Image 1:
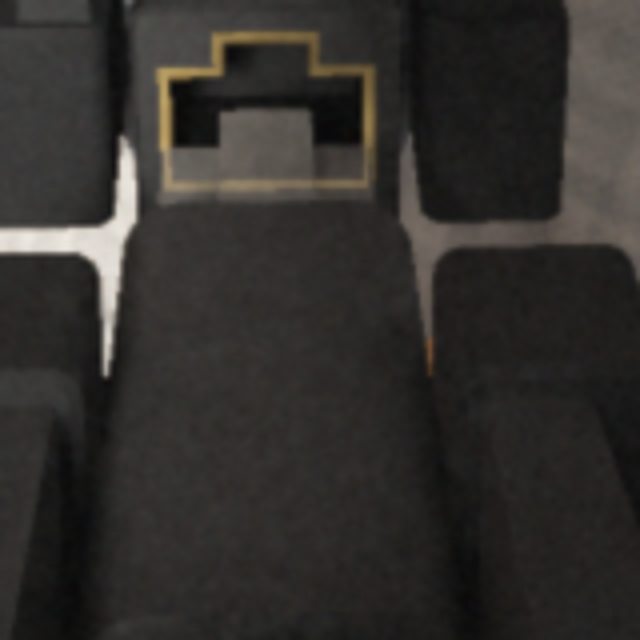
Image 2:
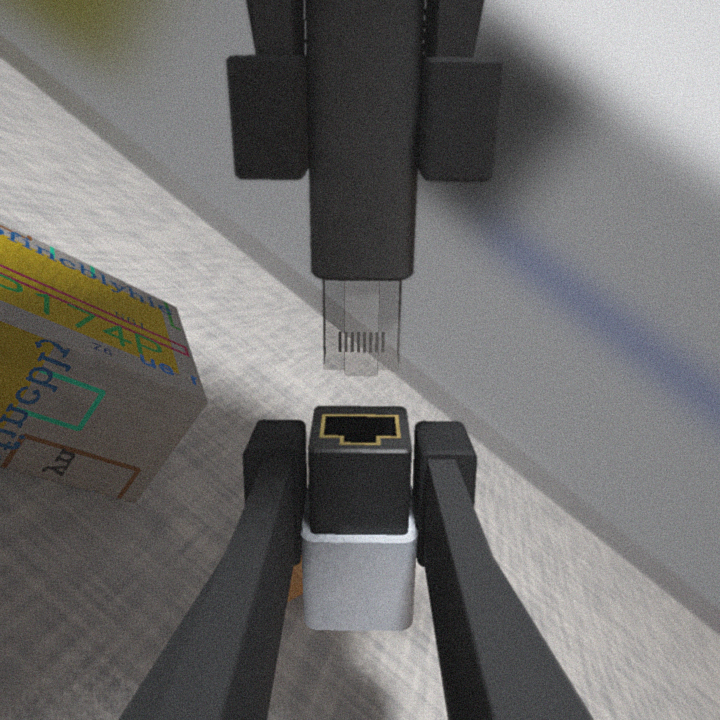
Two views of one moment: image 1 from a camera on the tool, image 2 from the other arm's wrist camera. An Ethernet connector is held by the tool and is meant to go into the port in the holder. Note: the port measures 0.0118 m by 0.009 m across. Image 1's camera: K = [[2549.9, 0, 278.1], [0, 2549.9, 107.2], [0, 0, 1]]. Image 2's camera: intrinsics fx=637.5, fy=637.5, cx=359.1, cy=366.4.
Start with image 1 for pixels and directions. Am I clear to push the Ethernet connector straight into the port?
Yes. It's lined up and straight, so guide it straight in.
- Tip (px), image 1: [266, 199]
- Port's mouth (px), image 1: [266, 128]
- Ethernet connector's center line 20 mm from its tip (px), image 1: [268, 356]
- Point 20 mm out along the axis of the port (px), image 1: [268, 262]
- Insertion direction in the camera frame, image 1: [-0.01, -0.35, 0.94]
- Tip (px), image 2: [361, 362]
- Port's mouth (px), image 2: [360, 426]
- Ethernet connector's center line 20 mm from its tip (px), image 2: [362, 236]
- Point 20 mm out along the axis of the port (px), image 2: [361, 310]
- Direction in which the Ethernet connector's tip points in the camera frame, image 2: [-0.01, 0.92, 0.39]
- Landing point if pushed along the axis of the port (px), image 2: [360, 426]
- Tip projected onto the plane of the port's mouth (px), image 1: [265, 126]
